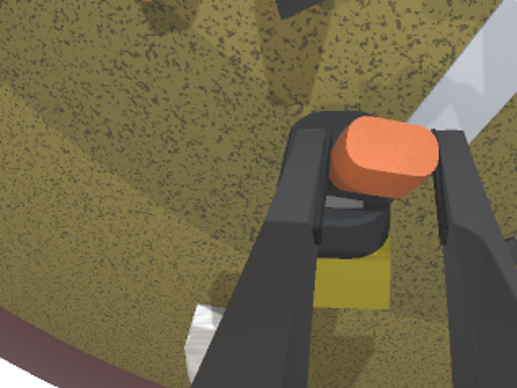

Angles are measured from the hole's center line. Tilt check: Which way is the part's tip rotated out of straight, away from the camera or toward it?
The tip is rotated 28° away from the camera.
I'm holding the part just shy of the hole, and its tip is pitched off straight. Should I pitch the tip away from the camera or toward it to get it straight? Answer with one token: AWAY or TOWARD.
TOWARD
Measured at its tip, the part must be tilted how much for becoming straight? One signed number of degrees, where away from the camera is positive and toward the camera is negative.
-28°
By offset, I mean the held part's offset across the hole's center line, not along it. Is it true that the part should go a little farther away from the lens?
Yes
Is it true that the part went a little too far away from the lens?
No
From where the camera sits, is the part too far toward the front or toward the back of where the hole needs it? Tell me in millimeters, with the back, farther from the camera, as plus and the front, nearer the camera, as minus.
-5.1 mm
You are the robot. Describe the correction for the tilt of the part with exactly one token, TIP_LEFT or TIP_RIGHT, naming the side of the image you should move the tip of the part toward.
TIP_RIGHT
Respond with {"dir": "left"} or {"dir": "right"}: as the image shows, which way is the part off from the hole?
{"dir": "right"}
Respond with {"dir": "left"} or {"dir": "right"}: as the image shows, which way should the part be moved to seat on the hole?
{"dir": "left"}
